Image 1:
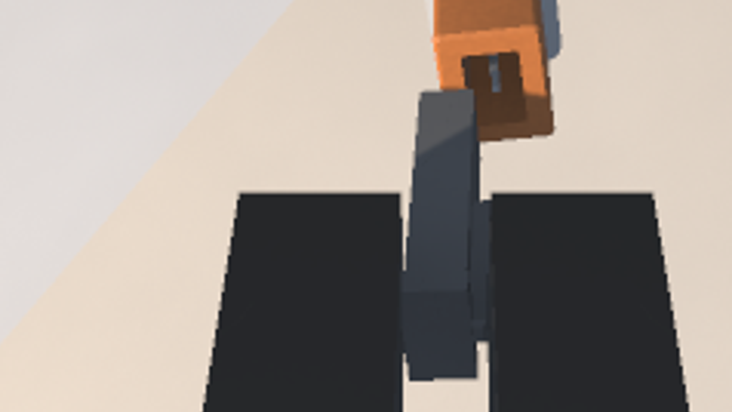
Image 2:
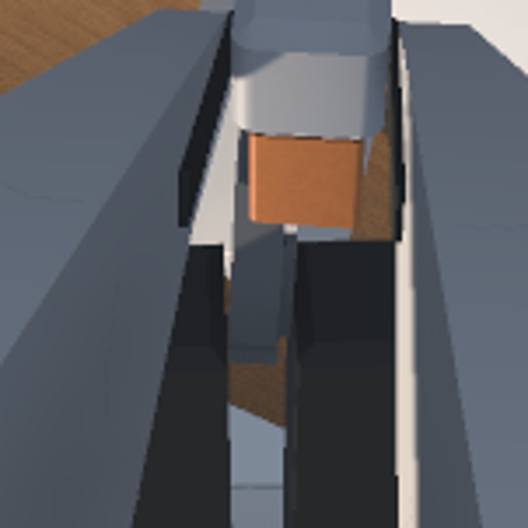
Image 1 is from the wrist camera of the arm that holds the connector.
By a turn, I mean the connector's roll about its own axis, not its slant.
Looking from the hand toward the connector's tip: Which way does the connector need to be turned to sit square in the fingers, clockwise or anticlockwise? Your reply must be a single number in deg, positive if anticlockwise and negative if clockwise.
-5

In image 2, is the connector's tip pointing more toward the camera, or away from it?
Toward

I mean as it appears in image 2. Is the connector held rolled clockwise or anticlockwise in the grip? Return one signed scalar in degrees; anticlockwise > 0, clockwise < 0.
-5
